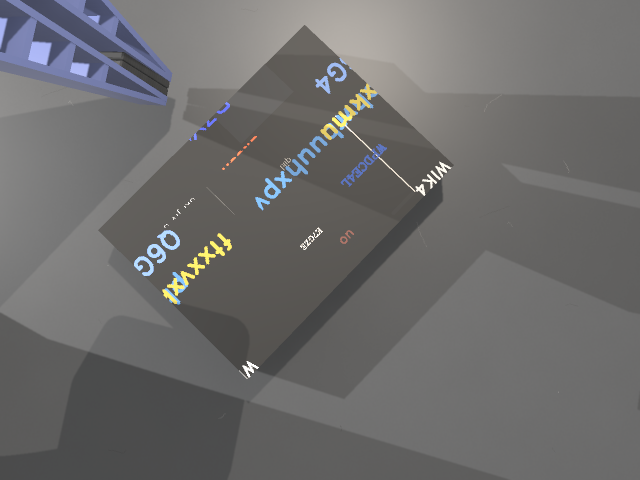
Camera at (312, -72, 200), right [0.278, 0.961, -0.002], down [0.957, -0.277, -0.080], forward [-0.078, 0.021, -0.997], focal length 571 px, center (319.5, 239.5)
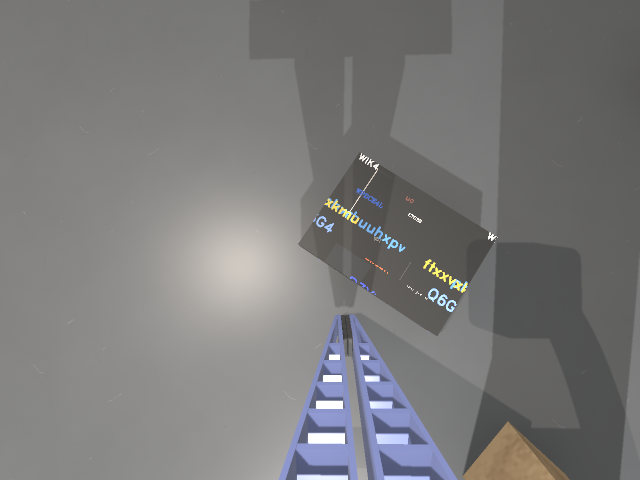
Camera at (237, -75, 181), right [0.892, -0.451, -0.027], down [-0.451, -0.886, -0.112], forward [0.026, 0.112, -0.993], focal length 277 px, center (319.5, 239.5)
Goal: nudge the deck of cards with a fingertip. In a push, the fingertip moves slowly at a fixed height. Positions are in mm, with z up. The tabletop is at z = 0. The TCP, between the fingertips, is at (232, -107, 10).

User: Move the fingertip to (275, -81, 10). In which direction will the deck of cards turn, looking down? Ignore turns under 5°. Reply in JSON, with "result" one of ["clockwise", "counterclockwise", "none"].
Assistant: {"result": "none"}

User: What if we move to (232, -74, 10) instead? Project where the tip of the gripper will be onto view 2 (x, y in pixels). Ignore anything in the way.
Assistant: (319, 272)
